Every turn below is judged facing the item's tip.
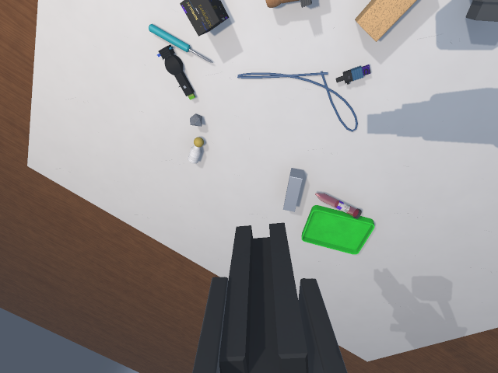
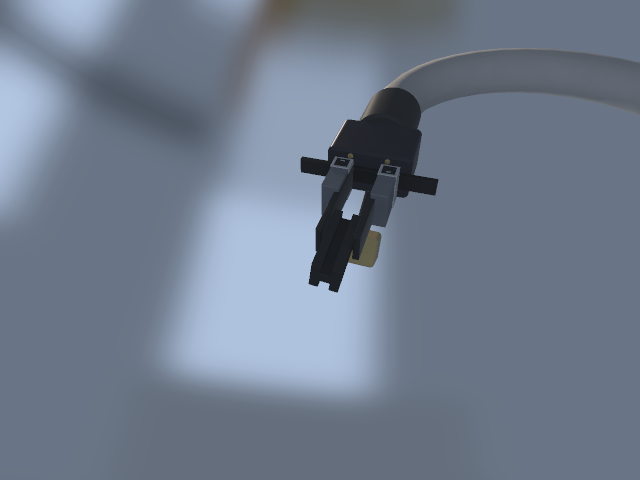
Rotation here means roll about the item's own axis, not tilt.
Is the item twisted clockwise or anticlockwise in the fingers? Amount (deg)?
7° clockwise
